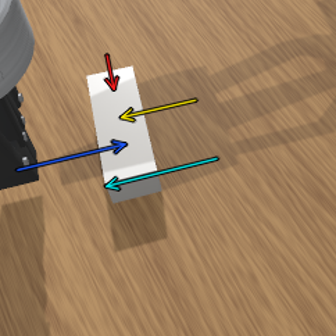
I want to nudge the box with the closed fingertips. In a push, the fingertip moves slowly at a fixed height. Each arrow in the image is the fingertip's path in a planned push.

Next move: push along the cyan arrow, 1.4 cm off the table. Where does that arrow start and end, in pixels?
From [217, 158] to [106, 186]

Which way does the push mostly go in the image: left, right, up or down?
left

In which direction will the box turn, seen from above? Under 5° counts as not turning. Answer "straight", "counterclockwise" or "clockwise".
clockwise
